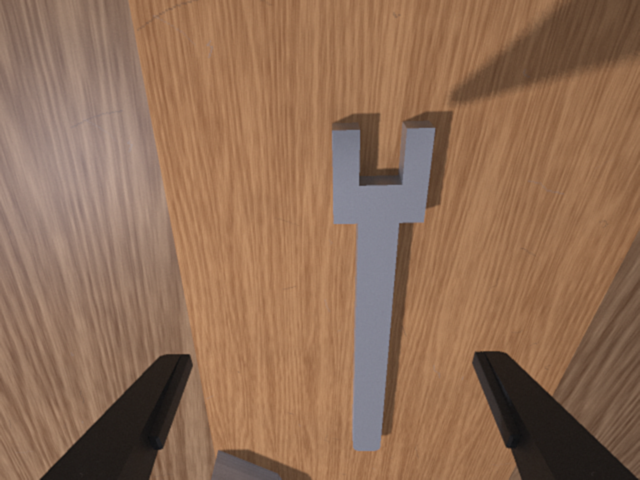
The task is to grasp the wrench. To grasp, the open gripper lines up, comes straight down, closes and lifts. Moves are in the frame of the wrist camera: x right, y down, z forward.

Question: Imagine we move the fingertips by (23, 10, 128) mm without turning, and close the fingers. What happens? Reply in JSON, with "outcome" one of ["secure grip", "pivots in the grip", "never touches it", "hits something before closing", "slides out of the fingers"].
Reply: {"outcome": "secure grip"}

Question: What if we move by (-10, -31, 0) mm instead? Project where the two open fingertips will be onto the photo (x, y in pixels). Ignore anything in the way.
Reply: (154, 238) and (434, 234)

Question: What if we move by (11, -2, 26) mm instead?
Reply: (253, 327) and (476, 324)

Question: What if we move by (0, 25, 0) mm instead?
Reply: (192, 455) and (472, 454)

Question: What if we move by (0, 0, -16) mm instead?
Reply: (168, 380) and (501, 378)
